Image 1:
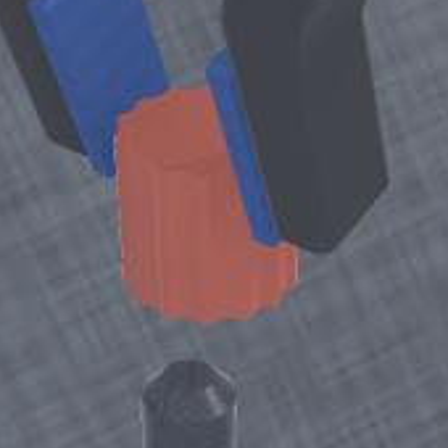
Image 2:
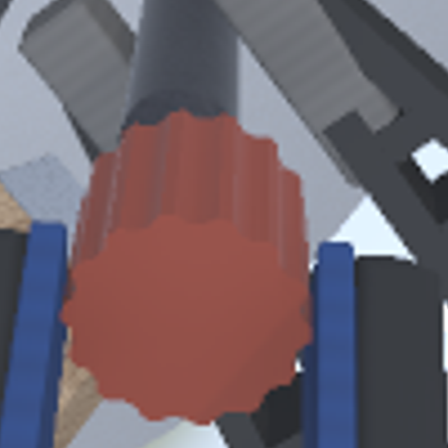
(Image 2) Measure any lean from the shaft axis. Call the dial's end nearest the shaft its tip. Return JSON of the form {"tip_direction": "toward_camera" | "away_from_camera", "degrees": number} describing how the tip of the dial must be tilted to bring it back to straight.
{"tip_direction": "away_from_camera", "degrees": 2.1}
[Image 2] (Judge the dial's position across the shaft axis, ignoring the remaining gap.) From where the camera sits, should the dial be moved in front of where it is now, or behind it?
behind
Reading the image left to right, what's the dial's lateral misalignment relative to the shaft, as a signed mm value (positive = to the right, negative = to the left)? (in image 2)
+1.5 mm
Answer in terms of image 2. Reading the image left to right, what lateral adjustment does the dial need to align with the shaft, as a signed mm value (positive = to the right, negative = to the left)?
-1.5 mm
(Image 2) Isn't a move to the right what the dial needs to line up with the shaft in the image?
No
